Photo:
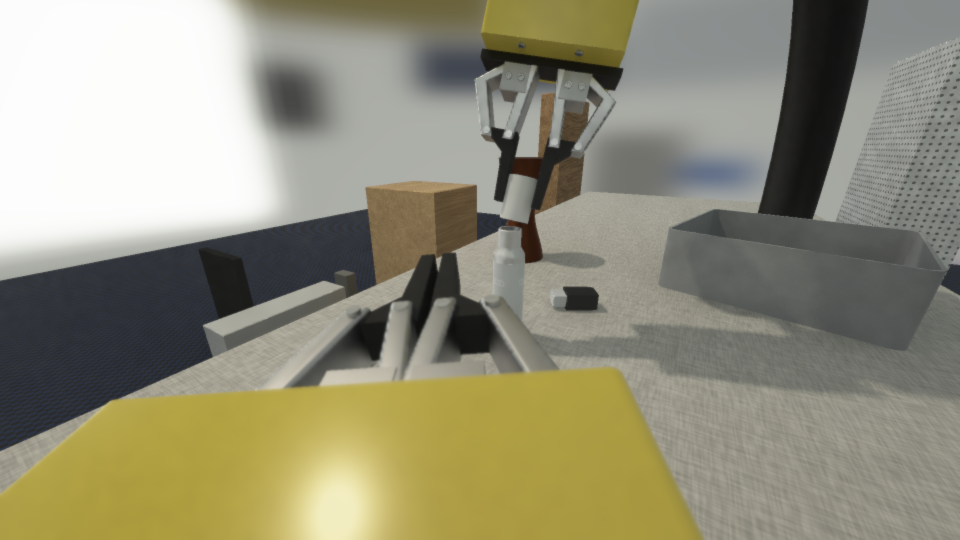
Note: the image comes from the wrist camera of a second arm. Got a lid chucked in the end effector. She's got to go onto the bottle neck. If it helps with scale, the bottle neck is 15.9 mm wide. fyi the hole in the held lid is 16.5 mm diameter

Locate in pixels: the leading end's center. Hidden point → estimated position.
(513, 220)
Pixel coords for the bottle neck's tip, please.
(510, 228)
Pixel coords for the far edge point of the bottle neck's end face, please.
(510, 225)
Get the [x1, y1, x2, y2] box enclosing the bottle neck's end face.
[498, 225, 521, 231]
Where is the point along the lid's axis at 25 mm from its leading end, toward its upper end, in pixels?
(522, 184)
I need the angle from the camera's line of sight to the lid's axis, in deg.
90°
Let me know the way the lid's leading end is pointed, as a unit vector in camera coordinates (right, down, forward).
[-0.22, 0.96, 0.17]
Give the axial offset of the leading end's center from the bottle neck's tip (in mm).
4.6 mm
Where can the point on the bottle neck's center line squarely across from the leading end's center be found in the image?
(510, 221)
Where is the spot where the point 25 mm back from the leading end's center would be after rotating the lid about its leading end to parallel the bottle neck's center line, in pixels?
(514, 183)
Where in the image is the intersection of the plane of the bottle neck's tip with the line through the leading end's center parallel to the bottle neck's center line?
(513, 227)
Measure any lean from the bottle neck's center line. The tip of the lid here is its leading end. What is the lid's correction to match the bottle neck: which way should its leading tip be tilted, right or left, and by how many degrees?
Right, 11 degrees
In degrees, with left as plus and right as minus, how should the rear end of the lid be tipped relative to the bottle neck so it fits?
+11°
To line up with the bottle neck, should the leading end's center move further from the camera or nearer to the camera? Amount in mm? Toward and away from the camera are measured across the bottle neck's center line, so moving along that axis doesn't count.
Unclear from this view: probably between 7.0 mm nearer and 6.0 mm further. I'd look again from closer, or from another side.
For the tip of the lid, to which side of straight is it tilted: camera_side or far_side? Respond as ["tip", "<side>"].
["tip", "camera_side"]
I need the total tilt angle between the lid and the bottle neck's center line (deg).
16°
